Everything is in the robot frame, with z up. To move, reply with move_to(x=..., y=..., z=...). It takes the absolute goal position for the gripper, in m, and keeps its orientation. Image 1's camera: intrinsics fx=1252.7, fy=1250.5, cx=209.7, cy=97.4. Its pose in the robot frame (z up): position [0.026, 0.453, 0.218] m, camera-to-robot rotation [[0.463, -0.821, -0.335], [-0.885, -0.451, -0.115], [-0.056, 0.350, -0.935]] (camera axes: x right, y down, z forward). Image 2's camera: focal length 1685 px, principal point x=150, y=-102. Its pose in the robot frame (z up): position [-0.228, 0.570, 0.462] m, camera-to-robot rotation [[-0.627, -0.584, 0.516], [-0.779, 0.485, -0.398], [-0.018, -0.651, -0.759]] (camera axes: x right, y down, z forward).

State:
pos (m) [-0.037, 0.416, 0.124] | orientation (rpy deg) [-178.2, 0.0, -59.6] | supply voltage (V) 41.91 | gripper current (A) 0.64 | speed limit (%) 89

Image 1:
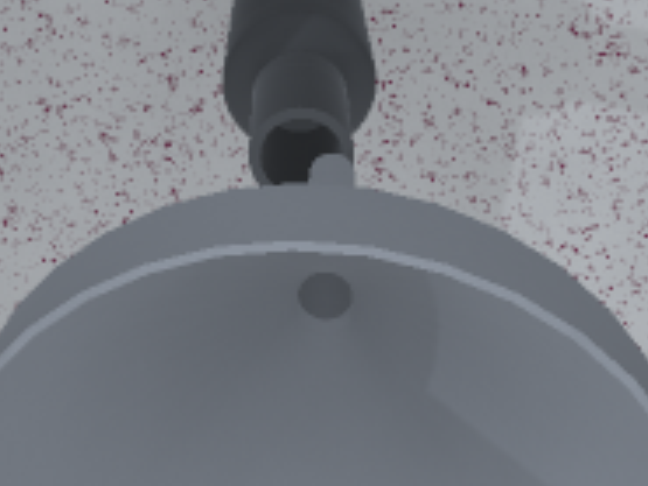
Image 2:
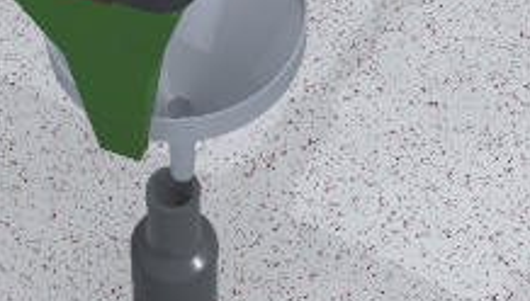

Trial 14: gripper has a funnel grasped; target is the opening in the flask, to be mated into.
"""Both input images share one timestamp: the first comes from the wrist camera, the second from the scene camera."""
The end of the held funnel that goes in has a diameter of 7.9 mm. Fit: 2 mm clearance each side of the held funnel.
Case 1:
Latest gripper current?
0.64 A
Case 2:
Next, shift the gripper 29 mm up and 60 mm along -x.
move_to(x=-0.097, y=0.416, z=0.153)
